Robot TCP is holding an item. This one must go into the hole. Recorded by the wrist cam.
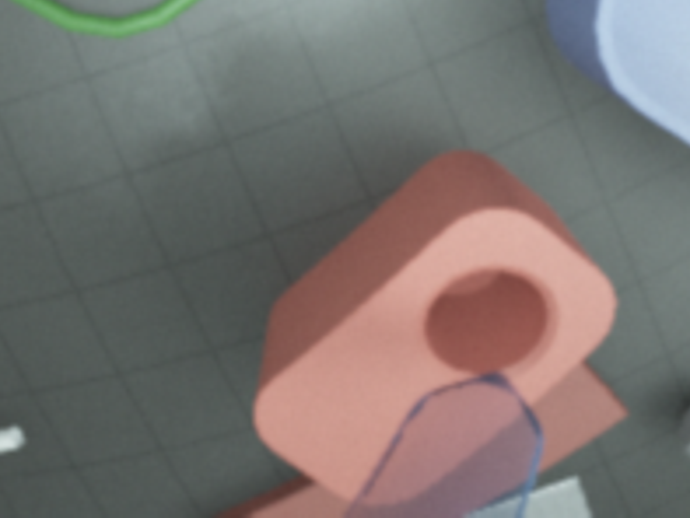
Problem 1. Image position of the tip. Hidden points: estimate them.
(495, 384)

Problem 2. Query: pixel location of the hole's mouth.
(488, 327)

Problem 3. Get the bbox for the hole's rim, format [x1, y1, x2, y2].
[425, 273, 549, 378]

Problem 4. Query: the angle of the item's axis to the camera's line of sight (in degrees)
29.9°

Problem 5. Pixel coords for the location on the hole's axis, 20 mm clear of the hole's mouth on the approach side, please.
(507, 377)

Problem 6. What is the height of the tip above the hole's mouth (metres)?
0.0118 m

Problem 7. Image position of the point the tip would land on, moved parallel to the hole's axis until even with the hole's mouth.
(484, 354)

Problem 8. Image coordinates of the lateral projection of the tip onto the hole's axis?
(499, 355)

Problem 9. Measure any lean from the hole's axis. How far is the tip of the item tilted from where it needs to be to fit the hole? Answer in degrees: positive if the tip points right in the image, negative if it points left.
+18.0°

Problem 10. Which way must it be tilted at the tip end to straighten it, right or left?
left

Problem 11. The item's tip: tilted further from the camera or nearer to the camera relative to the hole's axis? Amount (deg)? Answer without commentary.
Further, 7.8°

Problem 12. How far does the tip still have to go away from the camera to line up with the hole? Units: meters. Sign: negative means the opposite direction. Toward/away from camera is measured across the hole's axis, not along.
-0.0056

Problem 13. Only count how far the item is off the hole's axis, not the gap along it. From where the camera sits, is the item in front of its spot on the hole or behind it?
behind

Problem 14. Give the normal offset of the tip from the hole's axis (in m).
0.0060 m
